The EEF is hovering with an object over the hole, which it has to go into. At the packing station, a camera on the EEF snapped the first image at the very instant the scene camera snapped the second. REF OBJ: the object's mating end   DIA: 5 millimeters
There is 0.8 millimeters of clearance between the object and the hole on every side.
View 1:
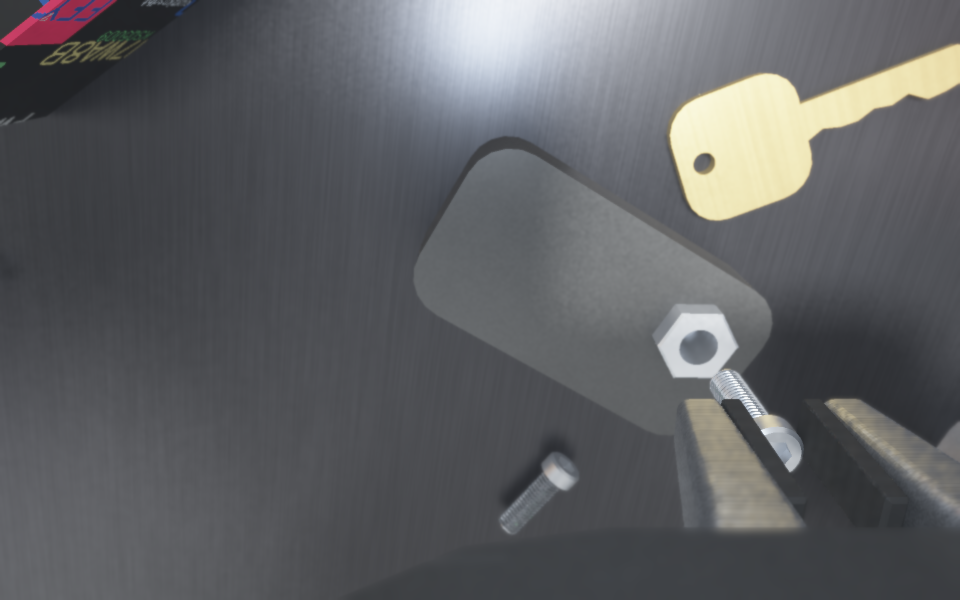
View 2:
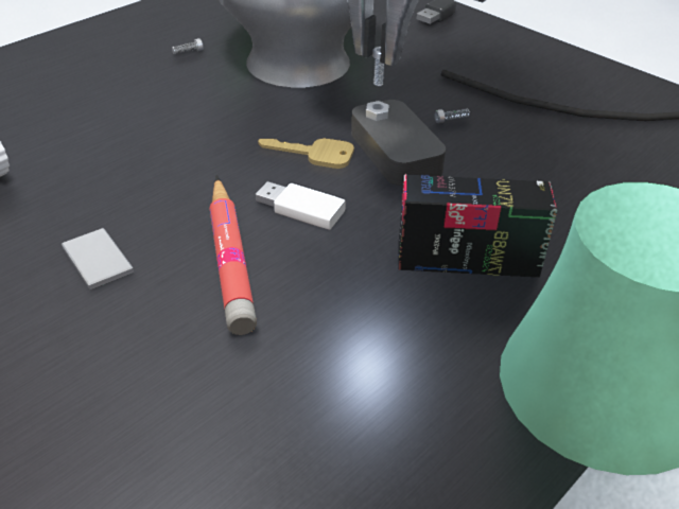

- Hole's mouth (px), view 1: (698, 347)
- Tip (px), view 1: (725, 383)
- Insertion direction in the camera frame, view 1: [0.00, -0.36, 0.93]
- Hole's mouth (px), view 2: (377, 106)
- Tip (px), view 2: (378, 83)
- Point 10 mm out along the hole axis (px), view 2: (378, 90)
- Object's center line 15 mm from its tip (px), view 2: (379, 57)
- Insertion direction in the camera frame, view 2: [-0.02, 0.76, 0.66]
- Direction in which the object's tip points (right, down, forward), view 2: [-0.02, 0.75, 0.66]
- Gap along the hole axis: 14 mm
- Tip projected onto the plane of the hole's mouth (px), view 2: (377, 107)
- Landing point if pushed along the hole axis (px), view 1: (698, 343)
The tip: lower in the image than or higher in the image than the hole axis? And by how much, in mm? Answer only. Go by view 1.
Higher, 1 mm
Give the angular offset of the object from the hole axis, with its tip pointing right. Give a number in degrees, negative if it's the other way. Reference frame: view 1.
0
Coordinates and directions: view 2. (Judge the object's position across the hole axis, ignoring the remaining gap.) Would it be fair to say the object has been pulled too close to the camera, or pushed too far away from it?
pulled
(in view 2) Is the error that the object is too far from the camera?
No
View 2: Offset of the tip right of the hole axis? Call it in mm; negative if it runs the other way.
0
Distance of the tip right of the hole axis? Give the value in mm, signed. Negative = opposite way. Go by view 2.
0
